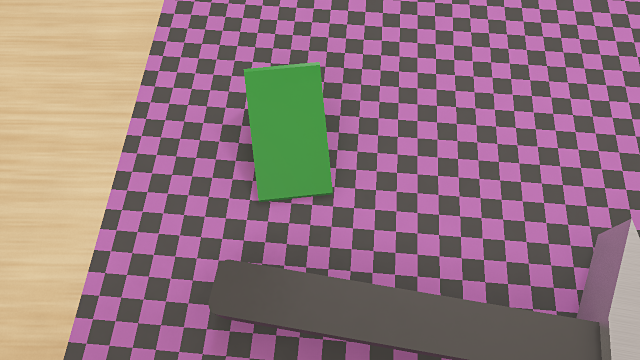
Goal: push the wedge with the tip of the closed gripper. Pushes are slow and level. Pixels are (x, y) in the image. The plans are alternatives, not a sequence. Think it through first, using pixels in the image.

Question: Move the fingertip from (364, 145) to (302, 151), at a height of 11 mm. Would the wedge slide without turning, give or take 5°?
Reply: Center of mass: (288, 123)
Looking along the push, its line passes 18 mm left of the center of mass.
Pushing on the left turns it clockwise.
Answer: No

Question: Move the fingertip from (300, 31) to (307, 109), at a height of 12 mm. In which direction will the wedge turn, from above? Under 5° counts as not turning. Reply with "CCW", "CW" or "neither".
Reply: Center of mass: (288, 123)
Looking along the push, its line passes 11 mm left of the center of mass.
Pushing on the left turns it clockwise.
Answer: CW

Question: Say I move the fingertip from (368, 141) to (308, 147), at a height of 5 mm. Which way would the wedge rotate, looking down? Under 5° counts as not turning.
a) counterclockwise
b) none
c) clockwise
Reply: Center of mass: (288, 123)
Looking along the push, its line passes 13 mm left of the center of mass.
Pushing on the left turns it clockwise.
Answer: c

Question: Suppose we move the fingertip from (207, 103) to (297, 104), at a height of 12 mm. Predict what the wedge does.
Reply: Center of mass: (288, 123)
Looking along the push, its line passes 13 mm left of the center of mass.
Pushing on the left turns it clockwise.
Answer: It slides, and turns clockwise by about 40° (seen from above).

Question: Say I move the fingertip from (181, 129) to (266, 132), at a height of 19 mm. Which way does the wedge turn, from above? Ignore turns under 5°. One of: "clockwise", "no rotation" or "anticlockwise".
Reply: Center of mass: (288, 123)
Looking along the push, its line passes 10 mm right of the center of mass.
Pushing on the right turns it counterclockwise.
Answer: anticlockwise

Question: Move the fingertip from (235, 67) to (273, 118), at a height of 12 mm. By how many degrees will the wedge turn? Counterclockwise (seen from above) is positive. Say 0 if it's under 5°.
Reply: Center of mass: (288, 123)
Looking along the push, its line passes 5 mm right of the center of mass.
Pushing on the right turns it counterclockwise.
Answer: 24

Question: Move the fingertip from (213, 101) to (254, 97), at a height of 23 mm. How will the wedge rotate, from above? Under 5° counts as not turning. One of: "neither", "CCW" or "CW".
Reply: Center of mass: (288, 123)
Looking along the push, its line passes 12 mm left of the center of mass.
Pushing on the left turns it clockwise.
Answer: CW
